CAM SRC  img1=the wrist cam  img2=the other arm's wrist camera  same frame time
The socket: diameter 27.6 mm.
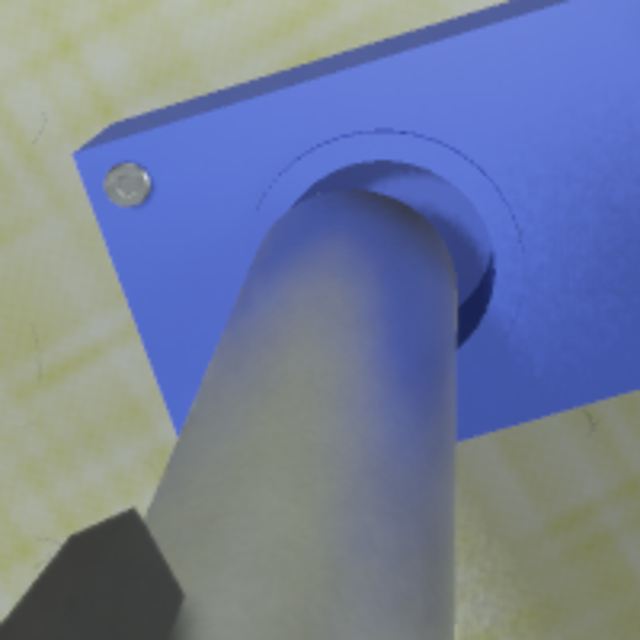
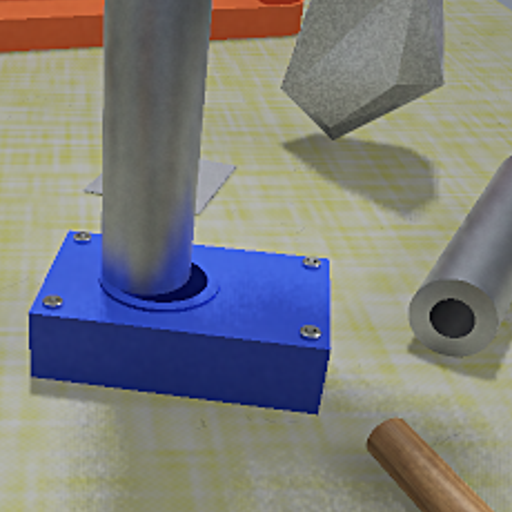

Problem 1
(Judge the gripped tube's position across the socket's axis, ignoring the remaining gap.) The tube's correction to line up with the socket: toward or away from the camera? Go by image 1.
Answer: Toward
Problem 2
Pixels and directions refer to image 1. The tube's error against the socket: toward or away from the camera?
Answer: Away
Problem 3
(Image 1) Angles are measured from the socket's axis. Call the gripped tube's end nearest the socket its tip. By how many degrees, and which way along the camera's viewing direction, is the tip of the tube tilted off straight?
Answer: 2.3° toward the camera
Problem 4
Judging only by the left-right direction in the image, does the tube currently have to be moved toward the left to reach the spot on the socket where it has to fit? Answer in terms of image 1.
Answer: No
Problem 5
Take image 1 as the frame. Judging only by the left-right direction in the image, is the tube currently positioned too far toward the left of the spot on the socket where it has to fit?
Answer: Yes
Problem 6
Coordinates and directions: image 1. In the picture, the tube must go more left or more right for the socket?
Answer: More right
